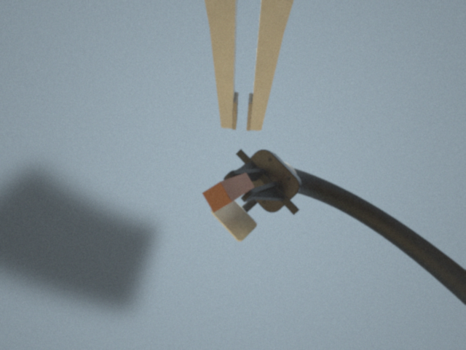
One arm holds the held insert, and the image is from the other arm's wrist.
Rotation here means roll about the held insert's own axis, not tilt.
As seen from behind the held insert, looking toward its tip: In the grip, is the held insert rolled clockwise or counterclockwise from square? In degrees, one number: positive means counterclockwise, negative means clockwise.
13.7

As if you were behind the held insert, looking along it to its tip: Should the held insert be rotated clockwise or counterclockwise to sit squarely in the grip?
clockwise

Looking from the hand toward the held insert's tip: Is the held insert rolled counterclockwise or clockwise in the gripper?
counterclockwise
